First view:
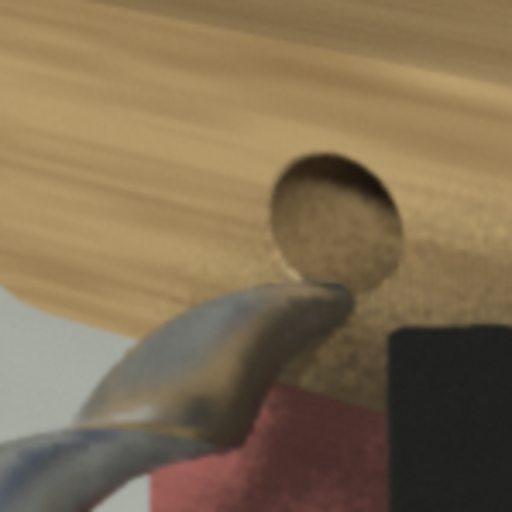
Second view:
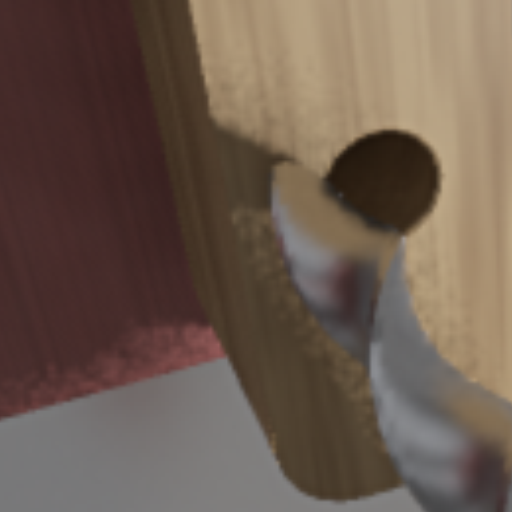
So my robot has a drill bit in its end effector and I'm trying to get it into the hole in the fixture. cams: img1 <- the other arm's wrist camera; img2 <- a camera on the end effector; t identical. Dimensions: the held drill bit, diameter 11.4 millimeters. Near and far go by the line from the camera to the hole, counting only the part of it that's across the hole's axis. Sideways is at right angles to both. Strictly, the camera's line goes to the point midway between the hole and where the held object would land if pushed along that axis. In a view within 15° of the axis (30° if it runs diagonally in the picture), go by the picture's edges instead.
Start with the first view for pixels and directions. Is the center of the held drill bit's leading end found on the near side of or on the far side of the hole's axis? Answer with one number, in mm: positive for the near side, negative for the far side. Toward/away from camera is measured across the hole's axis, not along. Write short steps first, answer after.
The first view: leading end at [300, 313], hole at [332, 227]
The second view: leading end at [311, 201], hole at [381, 189]
Let g be the gap along the axis, d the offset away from the first view's camera, and s the offset downward in the first view
s ≈ 4.4 mm
In the first view it looks 6.3 mm out along the axis: 0.56 g + 0.83 d - 0.02 s = 6.3
In the second view it looks -3.1 mm out along the axis: 0.58 g - 0.77 d + 0.27 s = -3.1
Solving: g = 1.5 mm, d = 6.7 mm
So: -6.7

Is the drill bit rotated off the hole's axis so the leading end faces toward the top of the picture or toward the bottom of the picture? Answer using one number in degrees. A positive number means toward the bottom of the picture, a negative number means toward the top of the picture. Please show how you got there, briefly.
Leading end at [300, 313]
30 mm back along its center line: [95, 463]
If it were straight, that would be at [95, 463]
The difference has a component of 0.0 px toward the bottom of the picture
At about 14.15 px/mm, that's 0.0 / 14.15 = 0.0 mm
Its tail end leans asin(0.0 / 30) = 0° that way
So: 0

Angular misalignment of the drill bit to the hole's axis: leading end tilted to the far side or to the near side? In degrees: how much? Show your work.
Leading end at [300, 313]
30 mm back along its center line: [95, 463]
If it were straight, that would be at [95, 463]
The difference has a component of 0.0 px to the near side
At about 10.22 px/mm, that's 0.0 / 10.22 = 0.0 mm
Its tail end leans asin(0.0 / 30) = 0° that way
So: 0 degrees
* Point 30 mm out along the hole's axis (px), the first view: [129, 361]
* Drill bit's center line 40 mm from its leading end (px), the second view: [459, 442]
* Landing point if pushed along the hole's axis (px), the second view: [306, 193]
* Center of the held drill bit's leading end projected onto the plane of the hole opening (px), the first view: [309, 307]
